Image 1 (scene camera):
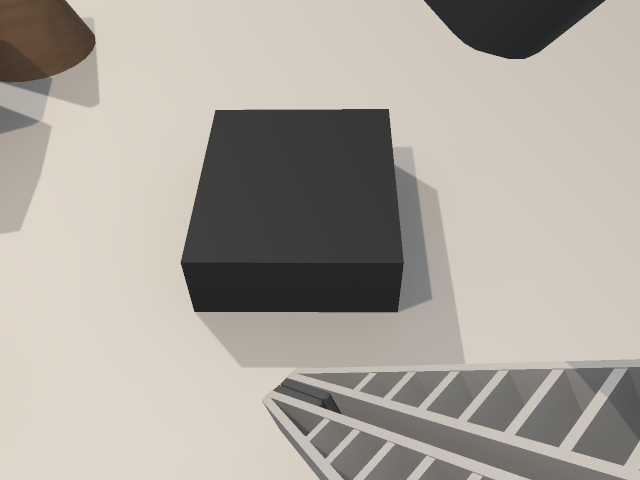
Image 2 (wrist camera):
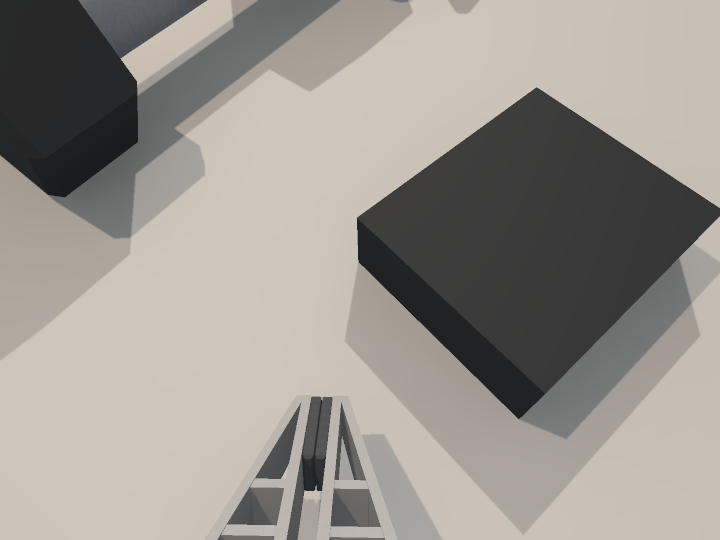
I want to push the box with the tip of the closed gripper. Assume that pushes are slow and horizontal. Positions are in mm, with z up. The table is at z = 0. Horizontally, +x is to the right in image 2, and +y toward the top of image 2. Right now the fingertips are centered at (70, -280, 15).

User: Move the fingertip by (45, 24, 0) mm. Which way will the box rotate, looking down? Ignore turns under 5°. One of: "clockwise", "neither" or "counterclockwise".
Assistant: counterclockwise
